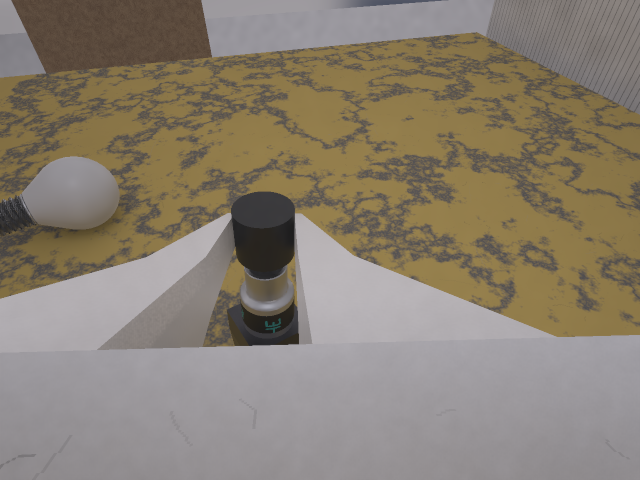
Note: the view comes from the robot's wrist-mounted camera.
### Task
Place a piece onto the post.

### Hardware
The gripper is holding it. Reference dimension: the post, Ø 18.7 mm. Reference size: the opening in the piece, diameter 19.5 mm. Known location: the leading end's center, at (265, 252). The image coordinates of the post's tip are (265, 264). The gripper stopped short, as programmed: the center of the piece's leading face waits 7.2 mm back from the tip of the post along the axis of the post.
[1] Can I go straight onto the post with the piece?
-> Yes. It's lined up and straight, so slide it straight on.
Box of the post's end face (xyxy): [243, 250, 287, 279]
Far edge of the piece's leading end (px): (264, 233)
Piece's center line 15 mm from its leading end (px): (264, 223)
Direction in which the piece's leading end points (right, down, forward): [-0.05, 0.76, 0.65]
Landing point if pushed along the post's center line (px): (266, 264)
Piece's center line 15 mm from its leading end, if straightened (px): (264, 223)
